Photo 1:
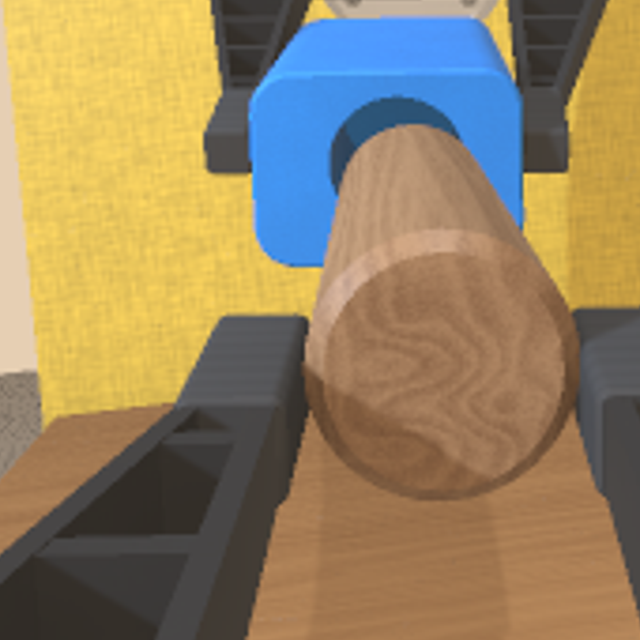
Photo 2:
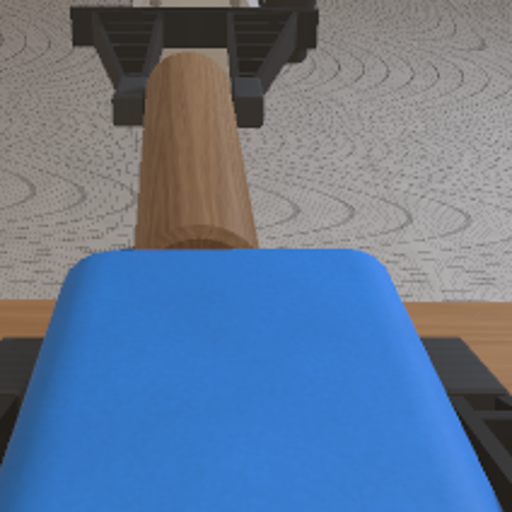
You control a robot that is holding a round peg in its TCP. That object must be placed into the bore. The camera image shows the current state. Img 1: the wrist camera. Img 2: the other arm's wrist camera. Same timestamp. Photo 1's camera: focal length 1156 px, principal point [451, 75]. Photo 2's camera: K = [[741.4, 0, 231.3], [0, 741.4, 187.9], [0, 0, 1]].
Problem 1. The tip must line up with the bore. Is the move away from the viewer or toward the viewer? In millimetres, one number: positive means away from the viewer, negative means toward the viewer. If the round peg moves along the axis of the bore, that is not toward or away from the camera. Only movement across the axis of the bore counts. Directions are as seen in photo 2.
-0.5

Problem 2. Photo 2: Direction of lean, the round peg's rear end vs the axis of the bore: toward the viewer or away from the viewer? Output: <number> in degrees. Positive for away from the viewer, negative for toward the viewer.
-7

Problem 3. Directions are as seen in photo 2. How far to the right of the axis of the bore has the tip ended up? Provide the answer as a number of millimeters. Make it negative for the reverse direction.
-3.0

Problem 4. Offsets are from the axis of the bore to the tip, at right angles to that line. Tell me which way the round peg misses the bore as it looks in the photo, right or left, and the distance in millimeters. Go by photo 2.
Left, 3.0 millimeters
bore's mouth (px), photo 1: [397, 163]
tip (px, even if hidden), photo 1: [412, 195]
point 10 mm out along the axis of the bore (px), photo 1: [396, 177]
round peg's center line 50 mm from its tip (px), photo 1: [423, 256]
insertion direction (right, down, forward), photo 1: [-0.03, -0.18, 0.98]
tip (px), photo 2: [198, 286]
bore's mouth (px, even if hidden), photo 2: [216, 346]
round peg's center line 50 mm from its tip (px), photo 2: [192, 163]
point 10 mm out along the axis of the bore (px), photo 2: [215, 313]
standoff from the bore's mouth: 20.3 mm
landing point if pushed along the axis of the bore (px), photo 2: [198, 349]
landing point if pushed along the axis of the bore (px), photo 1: [412, 166]

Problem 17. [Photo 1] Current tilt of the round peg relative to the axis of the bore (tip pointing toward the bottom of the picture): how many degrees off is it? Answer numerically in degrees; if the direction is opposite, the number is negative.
7
